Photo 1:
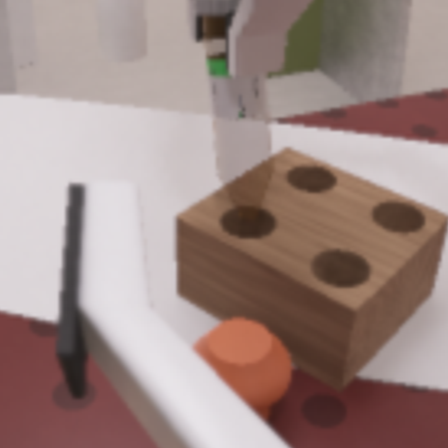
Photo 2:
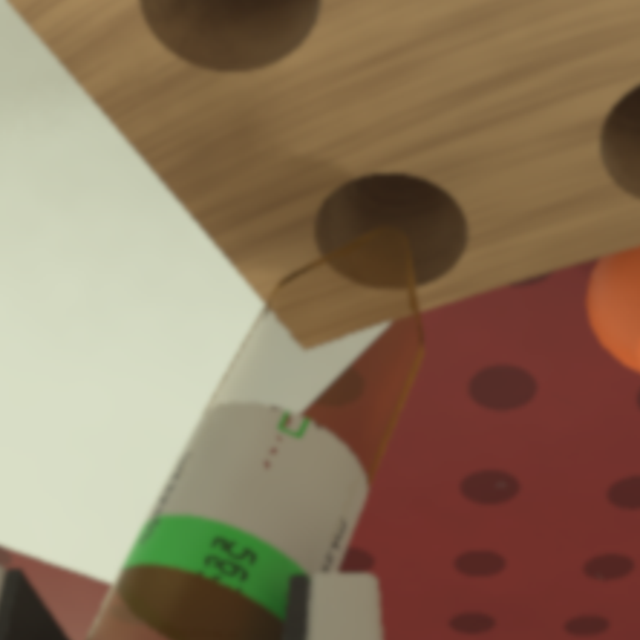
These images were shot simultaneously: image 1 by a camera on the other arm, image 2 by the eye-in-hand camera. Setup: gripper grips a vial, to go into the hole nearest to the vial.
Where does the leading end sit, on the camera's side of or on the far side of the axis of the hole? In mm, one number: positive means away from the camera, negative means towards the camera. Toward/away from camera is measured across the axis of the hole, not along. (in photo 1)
0
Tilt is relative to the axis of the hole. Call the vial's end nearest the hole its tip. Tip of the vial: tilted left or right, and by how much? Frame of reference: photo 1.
Right by 6°
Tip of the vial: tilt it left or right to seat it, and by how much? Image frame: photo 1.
Left by 6°
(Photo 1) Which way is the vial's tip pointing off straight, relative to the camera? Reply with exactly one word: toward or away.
toward
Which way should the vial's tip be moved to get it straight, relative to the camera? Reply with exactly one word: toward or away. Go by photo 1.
away
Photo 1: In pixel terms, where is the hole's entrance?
(248, 222)
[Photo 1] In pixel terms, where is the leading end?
(248, 218)
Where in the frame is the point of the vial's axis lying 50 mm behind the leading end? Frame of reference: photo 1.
(240, 111)
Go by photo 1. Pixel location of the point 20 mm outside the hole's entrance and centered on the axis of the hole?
(249, 185)
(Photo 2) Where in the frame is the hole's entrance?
(390, 234)
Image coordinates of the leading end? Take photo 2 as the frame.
(390, 241)
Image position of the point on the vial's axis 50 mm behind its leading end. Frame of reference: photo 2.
(278, 465)
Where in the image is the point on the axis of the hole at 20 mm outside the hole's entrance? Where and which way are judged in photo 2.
(384, 313)
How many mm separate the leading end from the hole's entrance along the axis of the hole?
2 mm
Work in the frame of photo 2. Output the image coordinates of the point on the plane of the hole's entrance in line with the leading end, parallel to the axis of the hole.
(391, 234)
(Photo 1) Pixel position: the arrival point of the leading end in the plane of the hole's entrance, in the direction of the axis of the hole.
(248, 222)
